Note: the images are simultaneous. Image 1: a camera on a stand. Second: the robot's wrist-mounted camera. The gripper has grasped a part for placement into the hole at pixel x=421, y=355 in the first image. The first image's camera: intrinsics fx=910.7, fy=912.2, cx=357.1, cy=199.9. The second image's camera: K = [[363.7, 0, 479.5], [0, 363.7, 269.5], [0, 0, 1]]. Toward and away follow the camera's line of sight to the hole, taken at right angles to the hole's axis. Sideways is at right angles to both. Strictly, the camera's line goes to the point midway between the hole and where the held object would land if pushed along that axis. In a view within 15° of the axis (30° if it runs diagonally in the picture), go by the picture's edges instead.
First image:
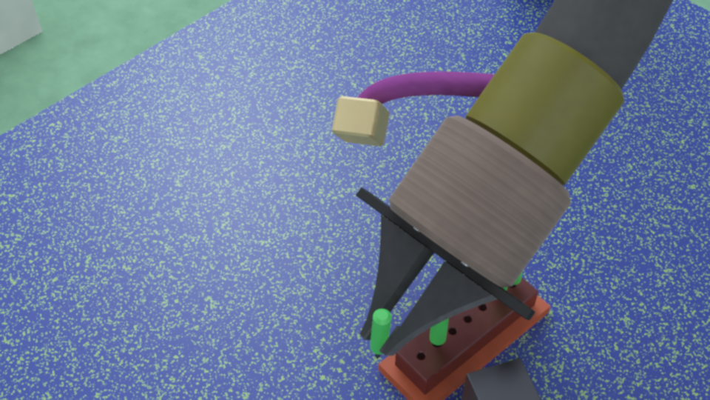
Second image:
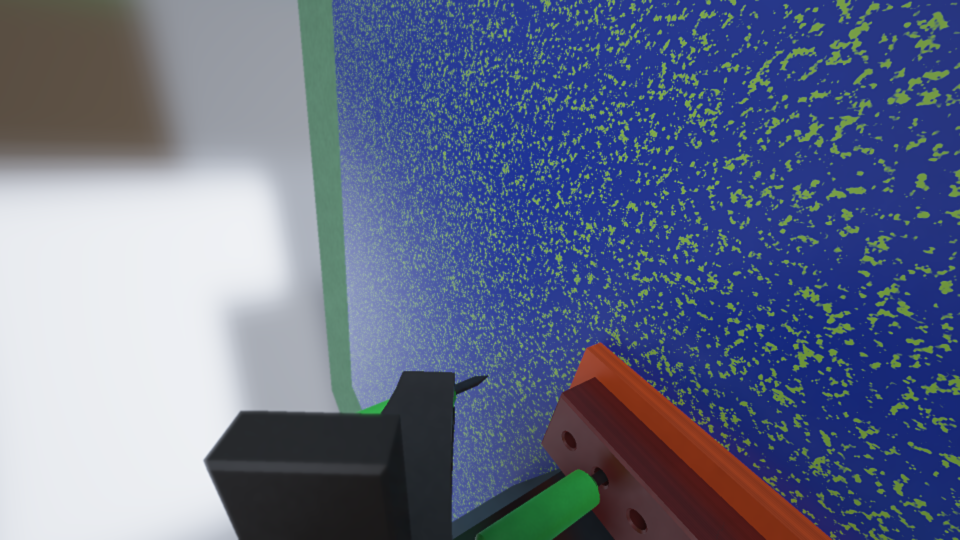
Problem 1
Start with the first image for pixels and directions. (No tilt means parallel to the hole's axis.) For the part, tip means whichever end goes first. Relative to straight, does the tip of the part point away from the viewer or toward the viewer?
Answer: away
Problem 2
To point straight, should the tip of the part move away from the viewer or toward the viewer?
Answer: toward
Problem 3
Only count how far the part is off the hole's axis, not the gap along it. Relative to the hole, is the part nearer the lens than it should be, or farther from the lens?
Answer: Nearer
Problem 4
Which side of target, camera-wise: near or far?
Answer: Near.
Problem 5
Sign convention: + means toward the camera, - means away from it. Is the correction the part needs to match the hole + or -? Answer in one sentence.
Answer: The correction is -.
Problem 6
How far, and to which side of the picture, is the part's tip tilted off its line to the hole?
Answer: 2° to the left
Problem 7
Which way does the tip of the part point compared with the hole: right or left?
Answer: Left
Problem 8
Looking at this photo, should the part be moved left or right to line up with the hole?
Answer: It should be moved right.
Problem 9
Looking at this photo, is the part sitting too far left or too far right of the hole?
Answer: It's sitting too far left.
